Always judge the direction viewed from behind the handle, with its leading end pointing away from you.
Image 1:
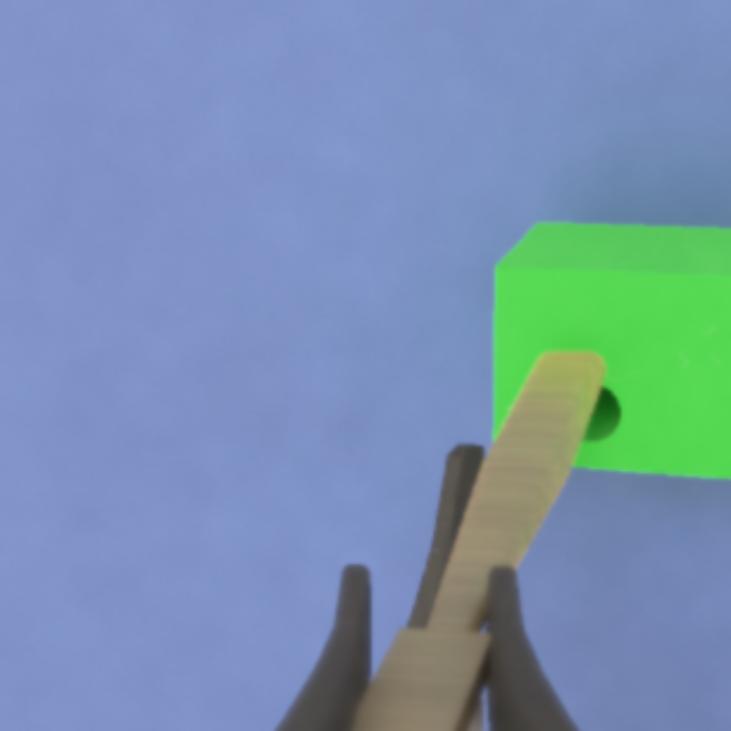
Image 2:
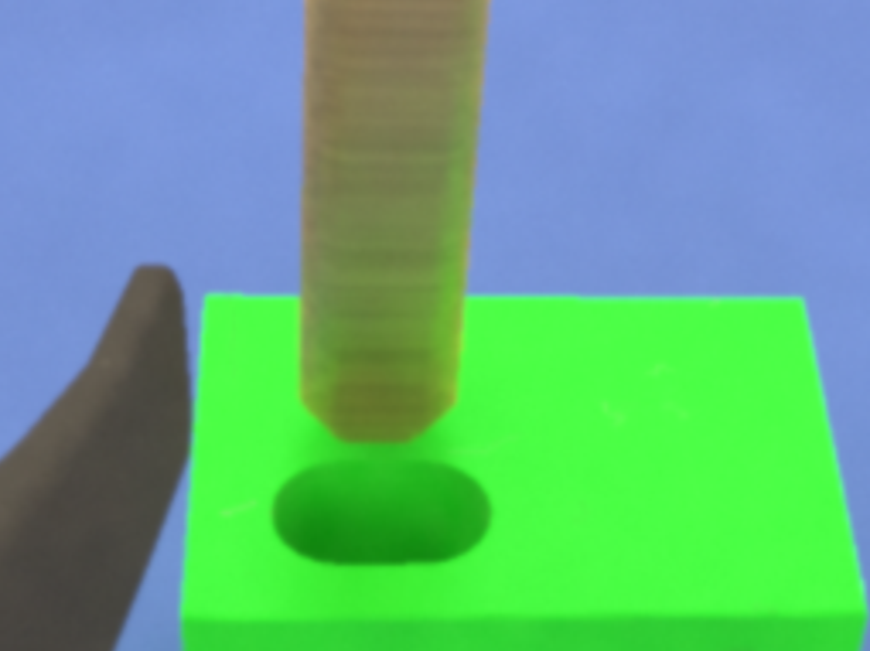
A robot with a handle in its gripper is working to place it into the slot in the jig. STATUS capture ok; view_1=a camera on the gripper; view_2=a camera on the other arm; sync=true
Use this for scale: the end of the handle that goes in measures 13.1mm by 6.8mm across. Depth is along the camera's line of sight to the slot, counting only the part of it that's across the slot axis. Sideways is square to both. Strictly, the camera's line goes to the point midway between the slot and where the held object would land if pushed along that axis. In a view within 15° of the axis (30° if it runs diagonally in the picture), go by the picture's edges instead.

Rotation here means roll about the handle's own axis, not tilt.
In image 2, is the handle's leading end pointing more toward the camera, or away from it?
Away
